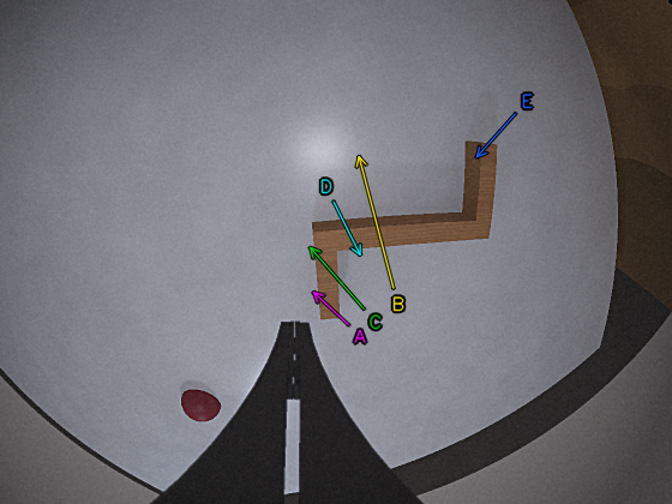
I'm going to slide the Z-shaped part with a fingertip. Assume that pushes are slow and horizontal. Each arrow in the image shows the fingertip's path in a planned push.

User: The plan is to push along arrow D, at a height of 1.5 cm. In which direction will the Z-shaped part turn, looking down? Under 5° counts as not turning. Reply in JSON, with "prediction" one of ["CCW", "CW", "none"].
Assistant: {"prediction": "CCW"}

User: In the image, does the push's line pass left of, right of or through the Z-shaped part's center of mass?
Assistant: Left of it

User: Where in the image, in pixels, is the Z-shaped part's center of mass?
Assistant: (406, 229)

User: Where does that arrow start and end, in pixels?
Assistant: From (333, 201) to (360, 254)
